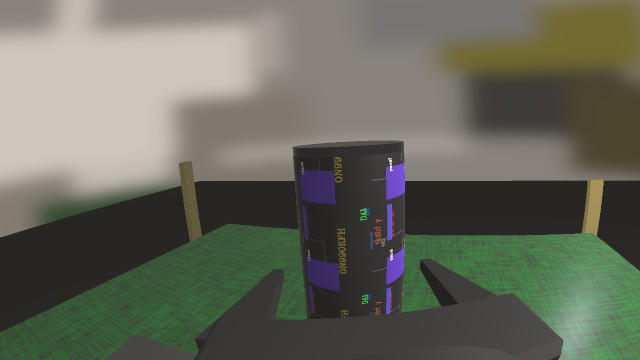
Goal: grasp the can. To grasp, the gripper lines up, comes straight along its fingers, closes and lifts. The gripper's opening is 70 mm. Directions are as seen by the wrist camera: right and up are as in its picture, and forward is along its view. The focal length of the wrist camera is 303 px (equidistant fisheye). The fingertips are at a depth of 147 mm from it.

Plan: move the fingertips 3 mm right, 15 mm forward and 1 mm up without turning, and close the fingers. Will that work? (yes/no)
no
